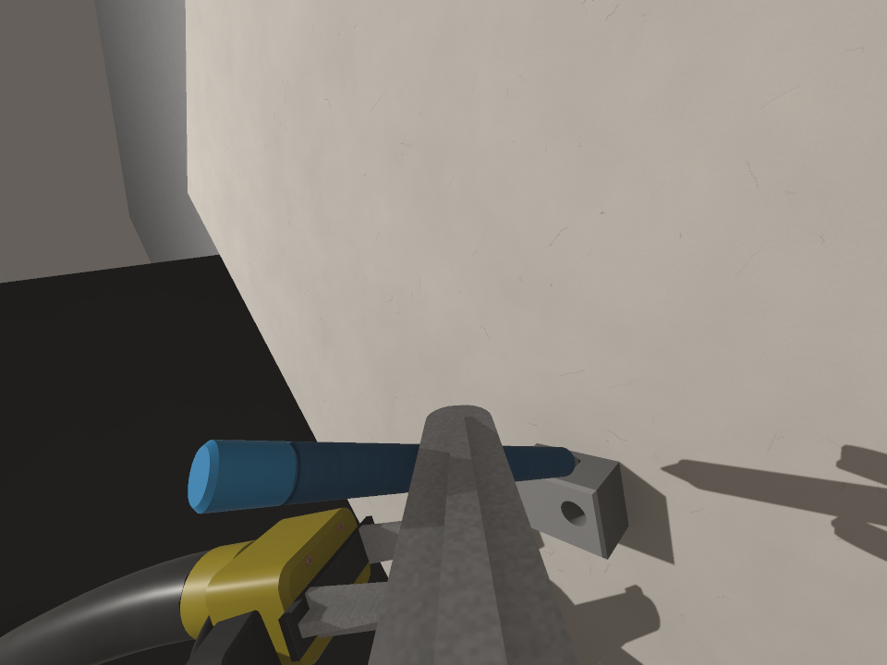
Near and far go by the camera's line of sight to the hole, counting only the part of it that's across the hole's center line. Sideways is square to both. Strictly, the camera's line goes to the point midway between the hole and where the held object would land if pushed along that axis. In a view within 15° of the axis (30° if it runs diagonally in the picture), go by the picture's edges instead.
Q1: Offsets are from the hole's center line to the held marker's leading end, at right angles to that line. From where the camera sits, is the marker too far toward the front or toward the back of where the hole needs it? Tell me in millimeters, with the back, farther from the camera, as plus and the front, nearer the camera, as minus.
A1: -30.5 mm
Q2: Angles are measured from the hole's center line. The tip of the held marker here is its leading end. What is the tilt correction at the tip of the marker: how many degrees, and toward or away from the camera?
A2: 25° toward the camera
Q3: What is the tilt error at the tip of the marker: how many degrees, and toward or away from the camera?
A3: 25° away from the camera
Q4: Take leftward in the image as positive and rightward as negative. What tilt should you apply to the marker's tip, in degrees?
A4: 14°
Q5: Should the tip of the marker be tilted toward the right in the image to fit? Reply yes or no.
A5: no
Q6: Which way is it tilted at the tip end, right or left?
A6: right
